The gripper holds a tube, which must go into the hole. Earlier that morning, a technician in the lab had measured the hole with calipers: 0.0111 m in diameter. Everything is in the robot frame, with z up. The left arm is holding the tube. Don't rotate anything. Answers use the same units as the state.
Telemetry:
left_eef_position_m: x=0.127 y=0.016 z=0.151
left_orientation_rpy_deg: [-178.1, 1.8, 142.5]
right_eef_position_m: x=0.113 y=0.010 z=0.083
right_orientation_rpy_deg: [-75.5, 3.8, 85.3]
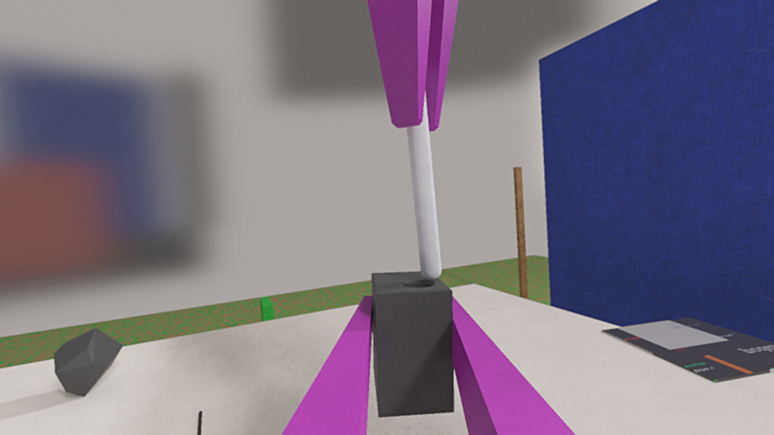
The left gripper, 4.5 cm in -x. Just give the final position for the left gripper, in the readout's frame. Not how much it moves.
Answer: x=0.082 y=0.016 z=0.151
